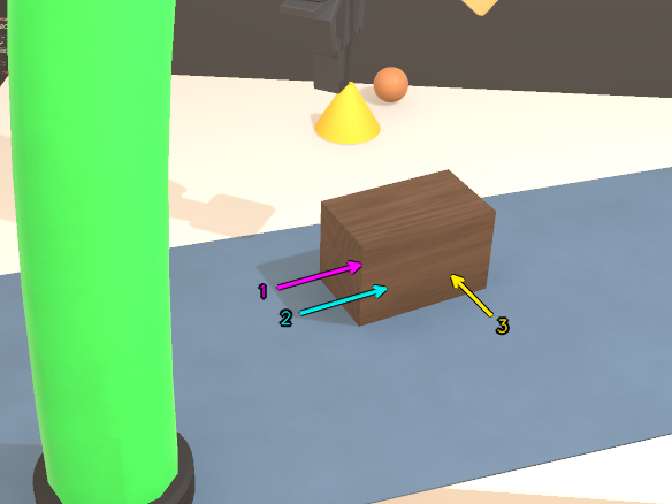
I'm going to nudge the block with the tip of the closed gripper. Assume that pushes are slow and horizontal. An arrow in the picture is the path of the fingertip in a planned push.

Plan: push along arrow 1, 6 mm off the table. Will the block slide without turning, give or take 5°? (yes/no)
no
